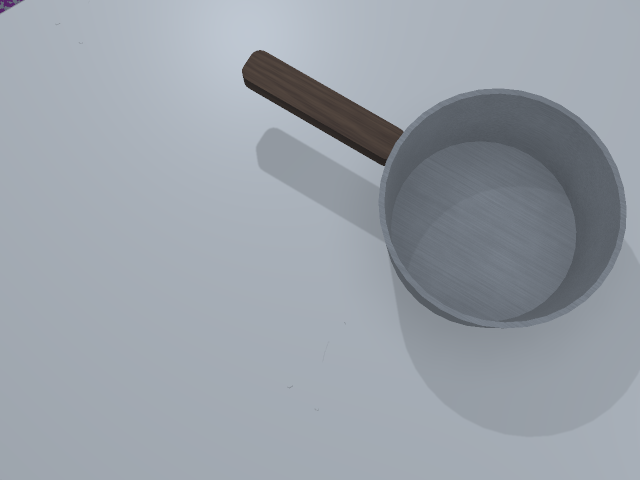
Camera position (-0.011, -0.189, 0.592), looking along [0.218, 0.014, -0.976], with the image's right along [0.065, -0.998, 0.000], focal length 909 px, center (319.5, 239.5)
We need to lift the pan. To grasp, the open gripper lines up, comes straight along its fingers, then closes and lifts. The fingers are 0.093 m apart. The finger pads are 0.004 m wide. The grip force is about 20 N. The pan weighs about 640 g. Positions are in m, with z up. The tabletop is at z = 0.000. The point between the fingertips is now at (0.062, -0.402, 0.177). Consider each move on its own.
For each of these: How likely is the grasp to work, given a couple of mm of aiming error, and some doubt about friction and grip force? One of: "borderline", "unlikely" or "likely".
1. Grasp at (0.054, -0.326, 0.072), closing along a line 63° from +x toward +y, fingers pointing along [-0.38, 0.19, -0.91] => unlikely
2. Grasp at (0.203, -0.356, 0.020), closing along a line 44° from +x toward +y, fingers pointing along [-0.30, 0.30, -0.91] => unlikely
